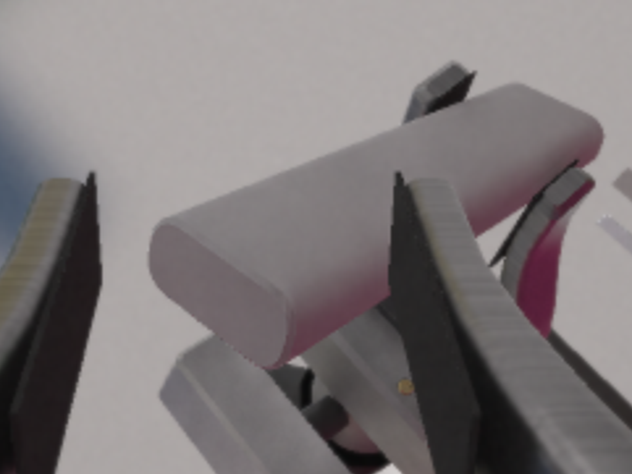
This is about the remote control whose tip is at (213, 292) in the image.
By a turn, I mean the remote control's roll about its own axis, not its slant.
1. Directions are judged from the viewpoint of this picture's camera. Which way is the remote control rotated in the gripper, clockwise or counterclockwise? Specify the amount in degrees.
counterclockwise, 16°

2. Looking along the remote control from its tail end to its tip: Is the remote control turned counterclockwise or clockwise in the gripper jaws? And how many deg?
clockwise, 16°

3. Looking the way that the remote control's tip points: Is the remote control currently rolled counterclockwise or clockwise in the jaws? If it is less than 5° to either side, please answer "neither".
clockwise

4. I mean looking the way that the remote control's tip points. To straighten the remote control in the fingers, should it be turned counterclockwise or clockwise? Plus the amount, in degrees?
counterclockwise, 16°
